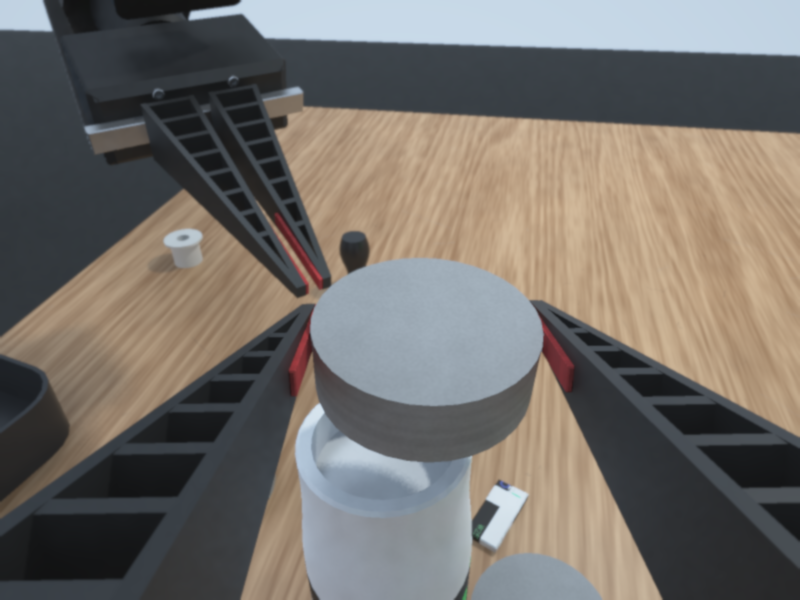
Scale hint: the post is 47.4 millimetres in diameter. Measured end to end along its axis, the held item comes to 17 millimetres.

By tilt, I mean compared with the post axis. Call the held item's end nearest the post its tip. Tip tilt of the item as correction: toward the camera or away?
As correction, the tip should be tilted 1.7° toward the camera.
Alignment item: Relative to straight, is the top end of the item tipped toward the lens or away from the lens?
The top end is tipped 1.7° toward the lens.
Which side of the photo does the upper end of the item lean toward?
The right.
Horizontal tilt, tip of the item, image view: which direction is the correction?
Right
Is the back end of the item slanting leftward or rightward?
It slants rightward.
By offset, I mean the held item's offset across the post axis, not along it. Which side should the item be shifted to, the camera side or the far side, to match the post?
The far side, 0.7 mm.
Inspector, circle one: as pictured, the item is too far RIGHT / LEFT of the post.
Right
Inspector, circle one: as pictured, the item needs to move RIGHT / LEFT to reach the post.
Left
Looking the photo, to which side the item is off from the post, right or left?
Right
